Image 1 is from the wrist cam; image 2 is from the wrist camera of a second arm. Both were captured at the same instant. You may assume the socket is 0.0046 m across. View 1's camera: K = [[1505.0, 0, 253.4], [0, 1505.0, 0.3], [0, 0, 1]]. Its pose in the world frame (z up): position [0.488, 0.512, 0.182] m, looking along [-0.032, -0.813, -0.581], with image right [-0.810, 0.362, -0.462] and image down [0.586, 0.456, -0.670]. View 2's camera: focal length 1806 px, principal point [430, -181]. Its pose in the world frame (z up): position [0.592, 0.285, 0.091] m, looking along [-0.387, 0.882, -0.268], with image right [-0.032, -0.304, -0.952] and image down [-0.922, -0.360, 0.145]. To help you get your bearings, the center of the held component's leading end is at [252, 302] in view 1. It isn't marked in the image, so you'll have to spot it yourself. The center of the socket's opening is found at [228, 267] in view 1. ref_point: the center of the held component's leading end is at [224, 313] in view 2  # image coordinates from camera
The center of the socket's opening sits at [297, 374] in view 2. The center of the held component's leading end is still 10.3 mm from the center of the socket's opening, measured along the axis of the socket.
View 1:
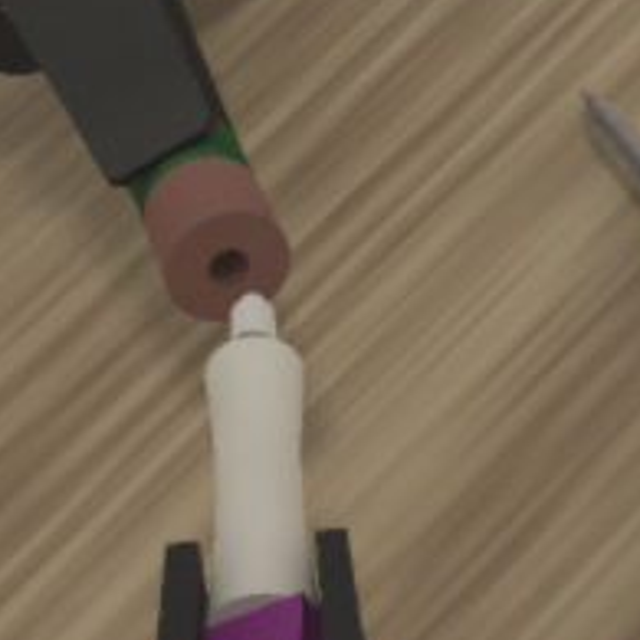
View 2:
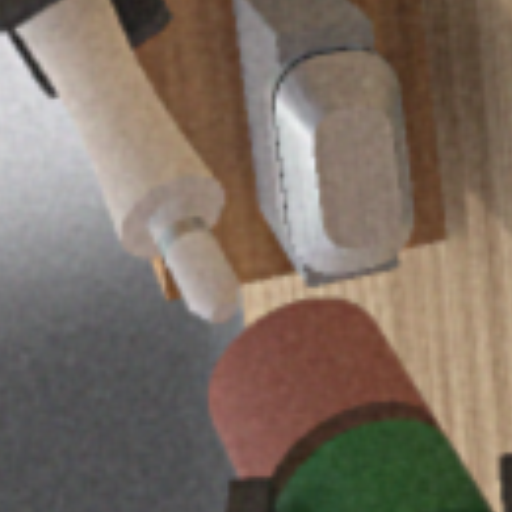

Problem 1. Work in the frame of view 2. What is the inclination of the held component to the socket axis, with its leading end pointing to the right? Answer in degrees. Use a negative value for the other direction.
1
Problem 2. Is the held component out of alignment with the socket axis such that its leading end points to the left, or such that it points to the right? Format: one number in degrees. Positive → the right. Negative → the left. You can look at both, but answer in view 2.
1
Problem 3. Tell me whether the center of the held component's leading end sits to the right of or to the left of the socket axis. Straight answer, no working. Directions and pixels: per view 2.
Left
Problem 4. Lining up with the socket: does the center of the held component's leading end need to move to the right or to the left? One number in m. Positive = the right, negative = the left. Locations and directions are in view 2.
0.0027
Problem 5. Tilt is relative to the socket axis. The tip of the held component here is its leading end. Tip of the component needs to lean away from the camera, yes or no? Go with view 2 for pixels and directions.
No
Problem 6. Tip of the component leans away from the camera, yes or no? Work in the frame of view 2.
Yes
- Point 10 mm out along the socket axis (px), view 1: [252, 323]
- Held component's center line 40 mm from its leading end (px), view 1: [264, 633]
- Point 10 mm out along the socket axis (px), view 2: [253, 293]
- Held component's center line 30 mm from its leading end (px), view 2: [91, 65]
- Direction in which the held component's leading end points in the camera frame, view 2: [0.48, 0.57, -0.67]
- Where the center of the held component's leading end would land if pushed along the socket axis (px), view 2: [267, 397]
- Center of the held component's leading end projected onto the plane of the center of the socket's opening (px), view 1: [227, 246]
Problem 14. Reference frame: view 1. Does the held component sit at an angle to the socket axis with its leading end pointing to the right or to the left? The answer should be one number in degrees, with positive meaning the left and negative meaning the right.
-14
